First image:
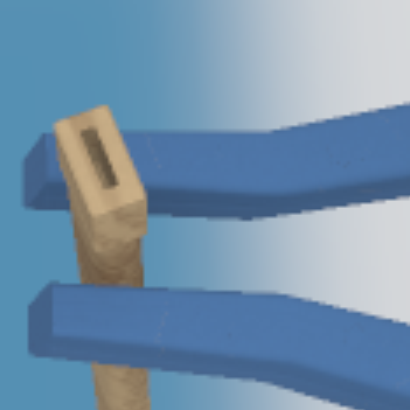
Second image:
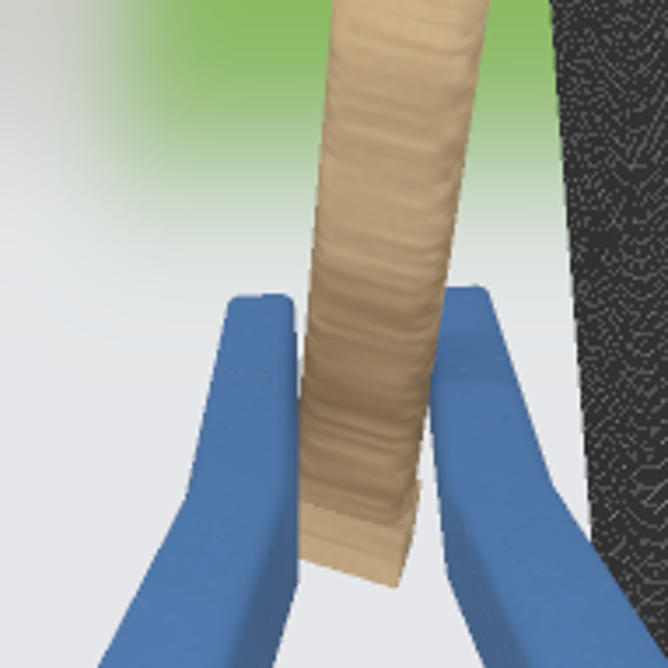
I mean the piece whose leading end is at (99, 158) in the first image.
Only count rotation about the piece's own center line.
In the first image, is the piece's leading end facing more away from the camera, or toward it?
toward
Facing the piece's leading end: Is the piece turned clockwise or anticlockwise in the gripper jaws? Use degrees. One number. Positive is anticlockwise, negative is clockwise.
18
